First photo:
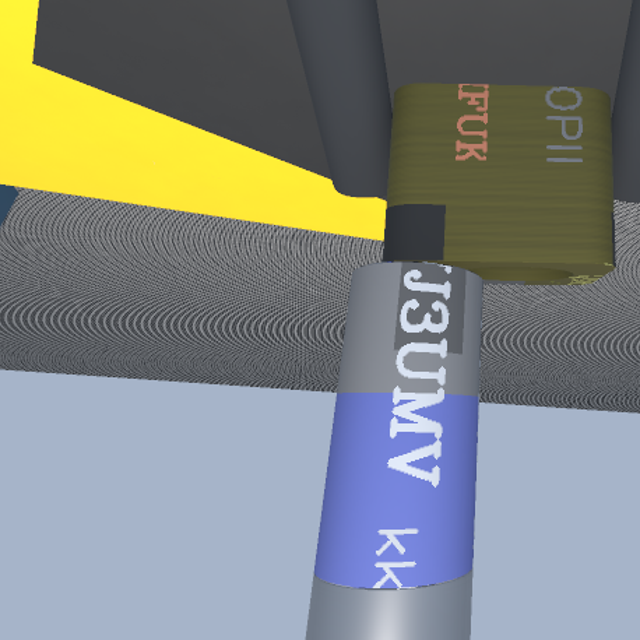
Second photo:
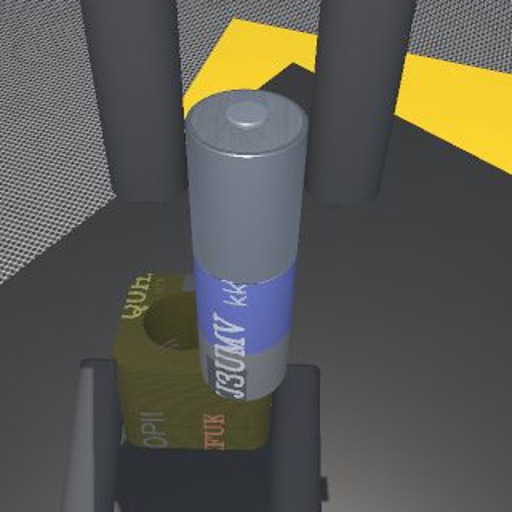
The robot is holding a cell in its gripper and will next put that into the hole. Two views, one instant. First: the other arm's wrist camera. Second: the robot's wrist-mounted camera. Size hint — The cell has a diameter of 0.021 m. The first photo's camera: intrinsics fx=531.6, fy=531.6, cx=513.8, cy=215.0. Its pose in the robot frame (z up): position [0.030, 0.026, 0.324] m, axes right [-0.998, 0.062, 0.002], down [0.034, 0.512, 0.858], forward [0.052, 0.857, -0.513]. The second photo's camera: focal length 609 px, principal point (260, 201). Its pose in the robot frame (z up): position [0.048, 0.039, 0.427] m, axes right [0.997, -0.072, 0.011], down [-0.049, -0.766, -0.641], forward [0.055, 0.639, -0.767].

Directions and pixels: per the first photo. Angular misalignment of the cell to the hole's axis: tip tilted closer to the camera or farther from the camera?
Farther
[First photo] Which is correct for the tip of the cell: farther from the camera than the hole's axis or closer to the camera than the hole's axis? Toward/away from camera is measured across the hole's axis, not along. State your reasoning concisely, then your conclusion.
The first photo: tip at (419, 277), hole at (516, 274)
The second photo: tip at (243, 363), hole at (185, 319)
Let g be the gap along the axis, d the offset away from the first photo's camera, and s the offset to the right in the first photo
s ≈ -17.2 mm
In the first photo it looks 0.7 mm out along the axis: 0.99 g + 0.12 d + 0.01 s = 0.7
In the second photo it looks -11.7 mm out along the axis: 0.73 g + 0.67 d + 0.14 s = -11.7
Solving: g = 3.0 mm, d = -17.1 mm
Answer: Closer
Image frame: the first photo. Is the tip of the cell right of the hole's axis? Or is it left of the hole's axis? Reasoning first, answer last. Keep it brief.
Tip at (419, 277), hole at (516, 274)
Gap along the axis ≈ 2.9 mm
Pushed straight in, it lands at (419, 259)
Its miss has a component of 95.6 px left
Scale that way ≈ 5.54 px/mm
Offset = 95.6 / 5.54 = 17.3 mm
Answer: Left
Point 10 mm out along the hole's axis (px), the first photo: (515, 326)
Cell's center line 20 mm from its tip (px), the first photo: (408, 408)
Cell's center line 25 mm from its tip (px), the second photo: (244, 295)
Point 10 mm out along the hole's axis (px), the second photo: (184, 290)
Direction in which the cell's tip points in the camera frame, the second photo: [-0.03, 0.76, 0.65]
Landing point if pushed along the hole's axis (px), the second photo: (243, 371)
